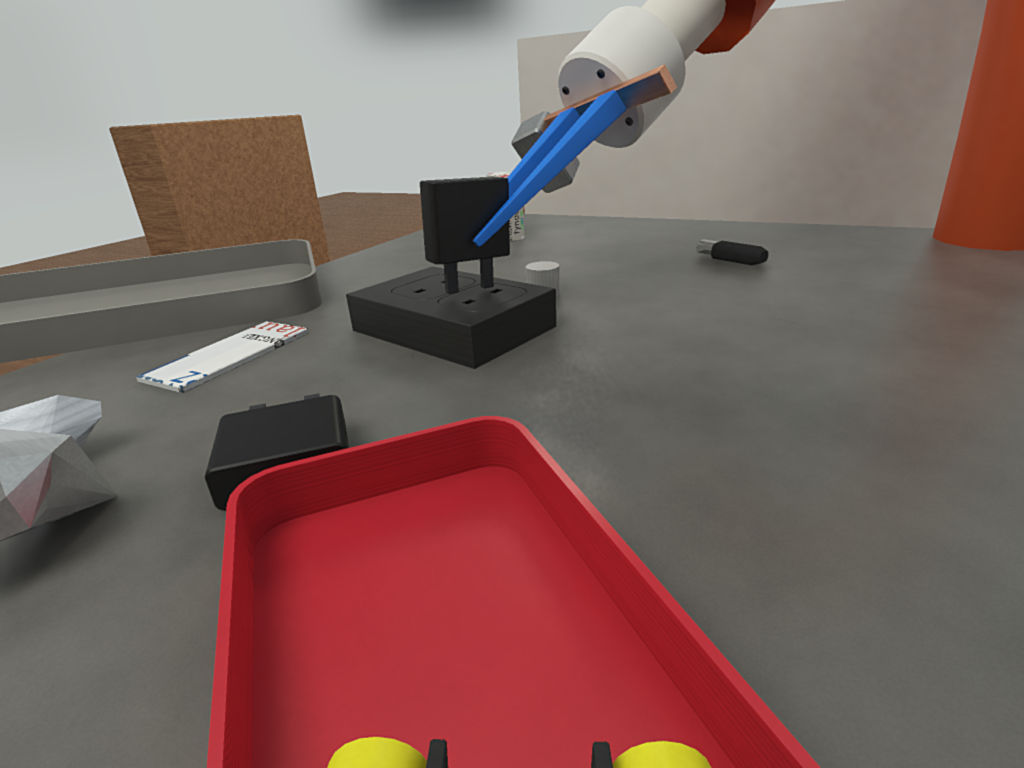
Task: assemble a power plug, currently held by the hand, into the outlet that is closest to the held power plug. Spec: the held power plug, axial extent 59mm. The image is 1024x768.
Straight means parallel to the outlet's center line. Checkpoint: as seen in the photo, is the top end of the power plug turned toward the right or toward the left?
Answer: right
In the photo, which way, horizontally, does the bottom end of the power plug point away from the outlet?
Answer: Left
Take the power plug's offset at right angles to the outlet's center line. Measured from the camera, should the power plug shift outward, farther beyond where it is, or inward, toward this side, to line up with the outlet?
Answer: Inward
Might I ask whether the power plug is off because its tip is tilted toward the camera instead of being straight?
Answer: Yes
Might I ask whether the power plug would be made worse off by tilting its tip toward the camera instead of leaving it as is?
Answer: Yes
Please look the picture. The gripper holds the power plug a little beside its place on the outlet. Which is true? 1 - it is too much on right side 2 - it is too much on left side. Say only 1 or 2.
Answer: 2
